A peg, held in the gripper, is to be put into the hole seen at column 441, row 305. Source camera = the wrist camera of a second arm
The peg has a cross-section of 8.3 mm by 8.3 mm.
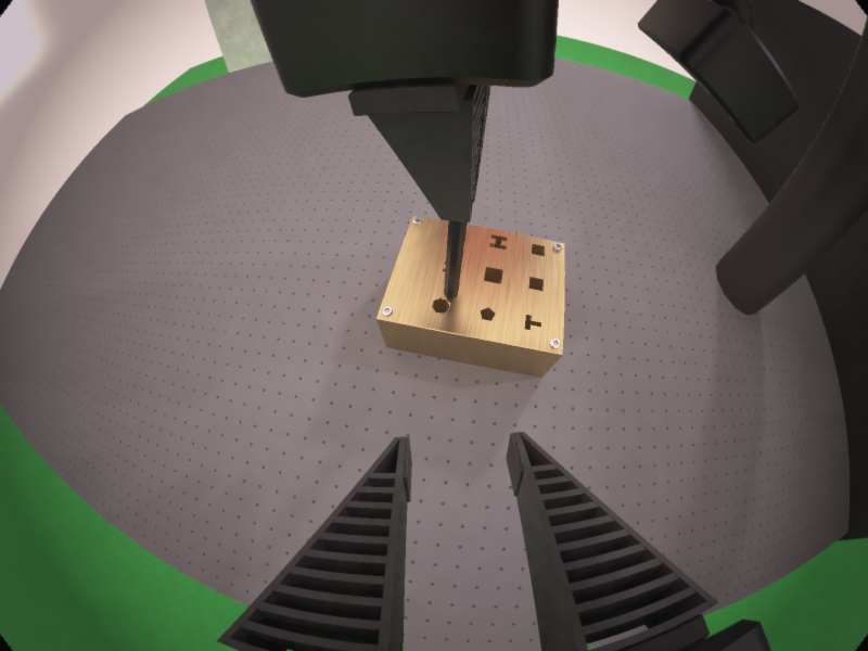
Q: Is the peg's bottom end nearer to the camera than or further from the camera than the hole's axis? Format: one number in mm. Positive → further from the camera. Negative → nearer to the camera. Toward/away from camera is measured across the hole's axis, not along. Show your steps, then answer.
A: Tip at (451, 293), hole at (441, 305)
Gap along the axis ≈ 0.3 mm
Pushed straight in, it lands at (451, 293)
Its miss has a component of 12.5 px further from the camera
Scale that way ≈ 1.45 px/mm
Offset = 12.5 / 1.45 = 8.6 mm
Final answer: 8.6

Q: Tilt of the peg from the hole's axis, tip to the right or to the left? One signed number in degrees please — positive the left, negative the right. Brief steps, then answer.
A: Tip at (451, 293)
50 mm back along its center line: (456, 235)
If it were straight, that would be at (454, 237)
The difference has a component of 2.6 px to the right
At about 2.12 px/mm, that's 2.6 / 2.12 = 1.2 mm
Its back end leans asin(1.2 / 50) = 1° that way, so its tip points to the left
Final answer: 1

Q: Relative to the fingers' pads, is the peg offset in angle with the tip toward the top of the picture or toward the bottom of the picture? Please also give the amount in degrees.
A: 2° down
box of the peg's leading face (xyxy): [444, 287, 457, 298]
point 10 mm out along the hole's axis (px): (441, 296)
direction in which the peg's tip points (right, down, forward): [-0.01, 0.47, 0.89]
